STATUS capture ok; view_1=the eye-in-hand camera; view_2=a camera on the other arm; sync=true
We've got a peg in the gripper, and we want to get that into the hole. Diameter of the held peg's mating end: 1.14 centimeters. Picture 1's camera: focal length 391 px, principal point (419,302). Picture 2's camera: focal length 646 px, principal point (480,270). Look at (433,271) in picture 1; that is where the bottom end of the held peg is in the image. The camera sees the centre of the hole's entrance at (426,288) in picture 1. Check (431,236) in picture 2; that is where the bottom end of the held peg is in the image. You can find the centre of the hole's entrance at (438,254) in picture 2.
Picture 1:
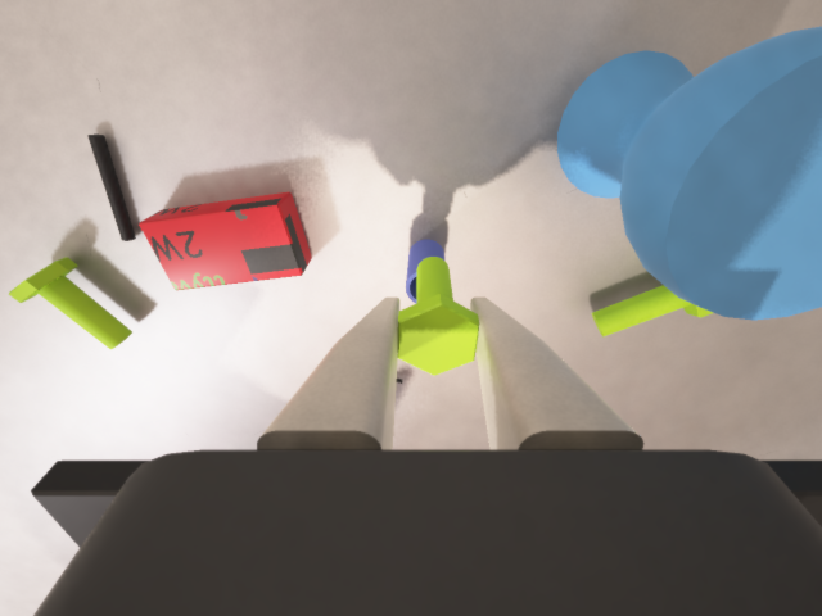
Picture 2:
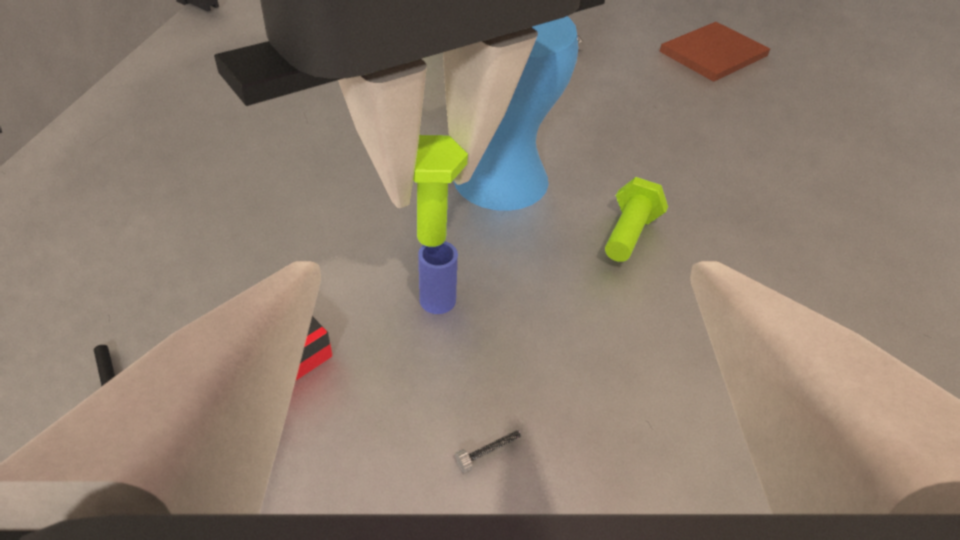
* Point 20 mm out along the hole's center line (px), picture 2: (438,215)
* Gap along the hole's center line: 1.6 mm
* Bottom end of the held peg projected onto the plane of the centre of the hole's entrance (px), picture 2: (431,239)
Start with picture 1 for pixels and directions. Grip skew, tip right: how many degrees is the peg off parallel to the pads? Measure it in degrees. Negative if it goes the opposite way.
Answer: 0
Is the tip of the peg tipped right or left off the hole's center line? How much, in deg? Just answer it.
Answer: Left, 1°
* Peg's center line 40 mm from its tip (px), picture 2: (433,153)
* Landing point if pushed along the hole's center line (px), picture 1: (433,269)
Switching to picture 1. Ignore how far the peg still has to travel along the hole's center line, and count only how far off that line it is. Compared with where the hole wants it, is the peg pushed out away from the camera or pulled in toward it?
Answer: Pulled in
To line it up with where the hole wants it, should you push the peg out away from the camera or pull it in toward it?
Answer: Push out
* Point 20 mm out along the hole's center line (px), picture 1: (426,319)
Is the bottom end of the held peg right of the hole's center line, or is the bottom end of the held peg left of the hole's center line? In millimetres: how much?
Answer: Right, 2.4 mm
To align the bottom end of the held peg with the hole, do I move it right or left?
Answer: Left
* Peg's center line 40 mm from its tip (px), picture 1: (437,341)
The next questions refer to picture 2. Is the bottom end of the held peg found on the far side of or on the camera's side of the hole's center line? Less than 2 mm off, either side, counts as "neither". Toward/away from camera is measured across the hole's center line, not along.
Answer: Far side
